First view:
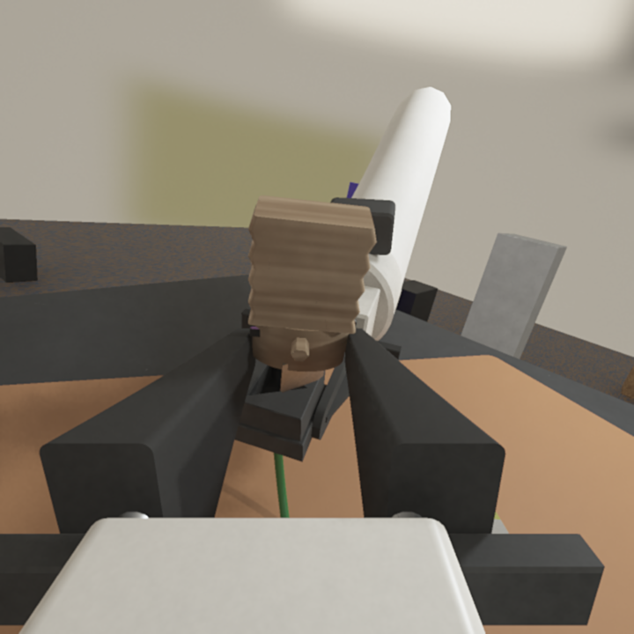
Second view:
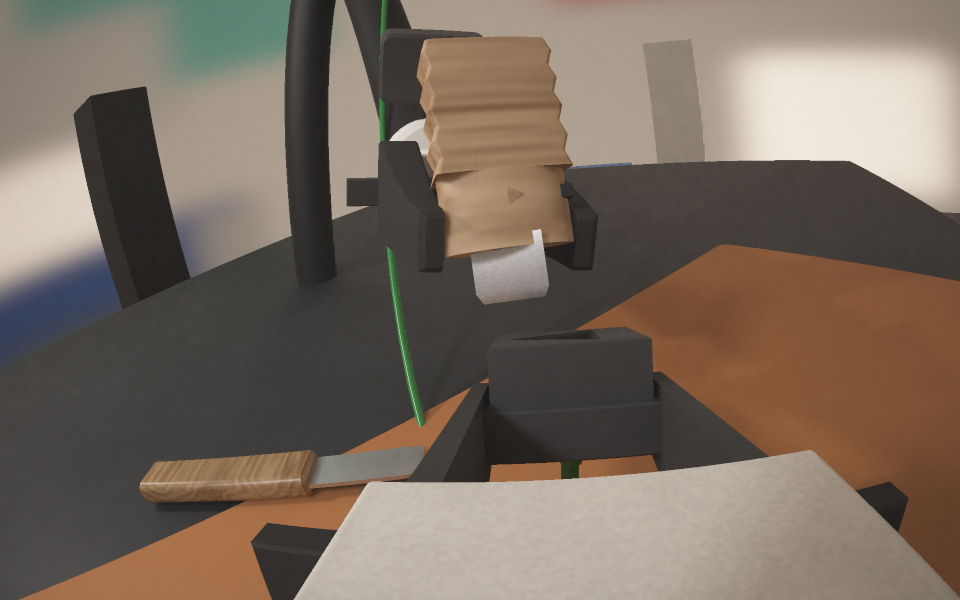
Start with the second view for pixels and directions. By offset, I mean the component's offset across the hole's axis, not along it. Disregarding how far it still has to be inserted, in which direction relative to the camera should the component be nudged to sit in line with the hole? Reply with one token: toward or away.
toward
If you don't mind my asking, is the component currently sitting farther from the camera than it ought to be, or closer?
farther
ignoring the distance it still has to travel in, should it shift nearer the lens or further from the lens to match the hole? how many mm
nearer the lens, 4.4 mm
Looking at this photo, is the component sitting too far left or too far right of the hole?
It's sitting too far left.
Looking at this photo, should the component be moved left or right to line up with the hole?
It should be moved right.
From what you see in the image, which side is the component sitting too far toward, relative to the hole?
The left
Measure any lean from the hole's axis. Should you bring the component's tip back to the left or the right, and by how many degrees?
The left, 4°
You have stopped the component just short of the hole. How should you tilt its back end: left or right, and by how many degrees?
Right, 4°
